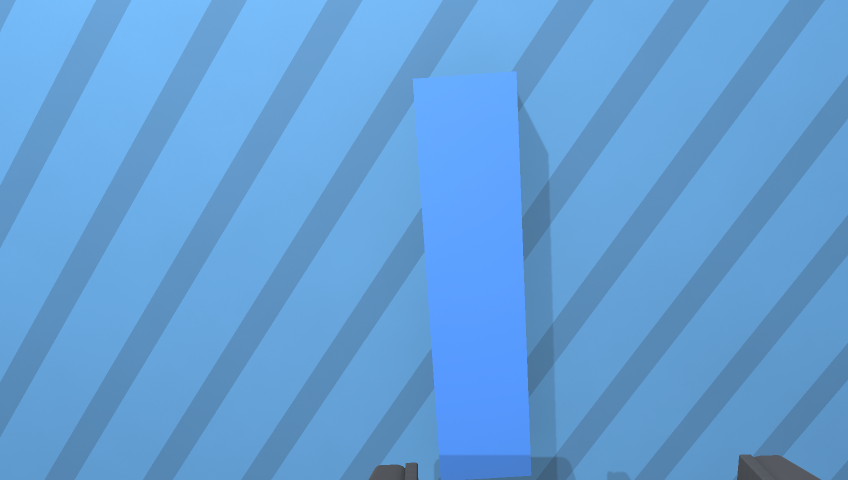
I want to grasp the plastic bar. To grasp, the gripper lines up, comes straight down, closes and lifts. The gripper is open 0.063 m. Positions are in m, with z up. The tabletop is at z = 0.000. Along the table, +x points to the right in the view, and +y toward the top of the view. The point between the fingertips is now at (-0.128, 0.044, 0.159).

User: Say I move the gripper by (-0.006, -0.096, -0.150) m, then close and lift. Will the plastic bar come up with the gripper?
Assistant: No
